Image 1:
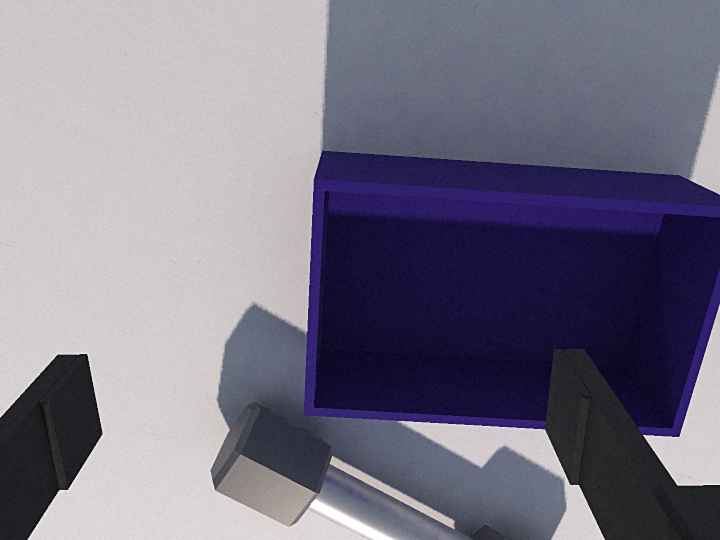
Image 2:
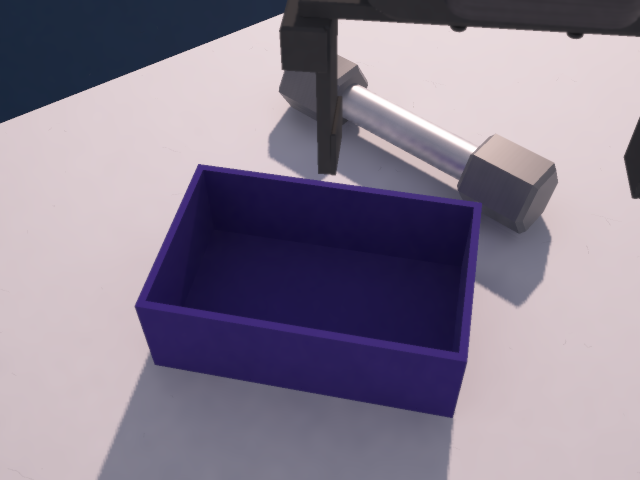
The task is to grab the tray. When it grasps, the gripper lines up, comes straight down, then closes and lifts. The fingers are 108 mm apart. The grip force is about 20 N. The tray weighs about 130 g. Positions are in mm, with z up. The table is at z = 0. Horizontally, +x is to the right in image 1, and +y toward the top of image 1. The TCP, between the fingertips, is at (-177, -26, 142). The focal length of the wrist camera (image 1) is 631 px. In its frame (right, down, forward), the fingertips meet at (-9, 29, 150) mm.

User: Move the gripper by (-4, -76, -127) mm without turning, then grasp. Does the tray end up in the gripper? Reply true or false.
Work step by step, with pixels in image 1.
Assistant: Open fingertips: (216, 385) and (446, 382)
Their height above the table: 15 mm
Way in: a finger hits the tray at (462, 424).
Answer: false

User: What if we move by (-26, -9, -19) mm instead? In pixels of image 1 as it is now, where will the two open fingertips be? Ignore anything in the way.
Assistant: (30, 383) and (428, 379)

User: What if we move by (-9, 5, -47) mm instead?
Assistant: (123, 296) and (476, 292)
